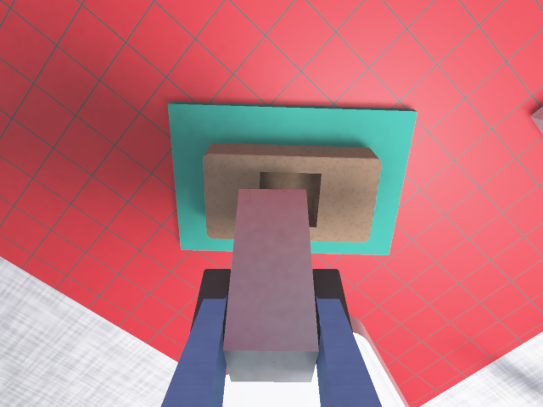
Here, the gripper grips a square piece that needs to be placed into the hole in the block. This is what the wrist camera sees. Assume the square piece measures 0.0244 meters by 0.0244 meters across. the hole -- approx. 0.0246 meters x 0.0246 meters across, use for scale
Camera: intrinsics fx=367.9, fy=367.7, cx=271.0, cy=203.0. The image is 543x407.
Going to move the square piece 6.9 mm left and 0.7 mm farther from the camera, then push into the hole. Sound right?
No. That move goes the wrong way. Swing the square piece's back end 22 deg closer to the camera, pivoting on its leading end. Move the square piece 6.9 mm right and 0.7 mm farther from the camera. Then push it straight in.

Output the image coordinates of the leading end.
(272, 211)

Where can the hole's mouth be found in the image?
(289, 200)

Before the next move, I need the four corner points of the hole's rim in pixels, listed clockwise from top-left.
(259, 171), (321, 173), (316, 227), (259, 225)

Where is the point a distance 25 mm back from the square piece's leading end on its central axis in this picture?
(272, 266)

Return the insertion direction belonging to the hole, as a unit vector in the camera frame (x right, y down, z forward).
[0.00, -0.43, 0.90]

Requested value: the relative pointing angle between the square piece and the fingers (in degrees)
15

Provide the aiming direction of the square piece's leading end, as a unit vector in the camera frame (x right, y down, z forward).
[0.01, -0.73, 0.68]

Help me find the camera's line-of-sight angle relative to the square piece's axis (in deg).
48

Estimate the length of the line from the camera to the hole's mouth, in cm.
15.2 cm

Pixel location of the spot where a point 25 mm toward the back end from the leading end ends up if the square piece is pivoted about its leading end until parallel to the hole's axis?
(272, 246)

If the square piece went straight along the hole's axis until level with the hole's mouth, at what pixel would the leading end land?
(272, 200)

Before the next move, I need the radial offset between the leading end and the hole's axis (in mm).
7.0
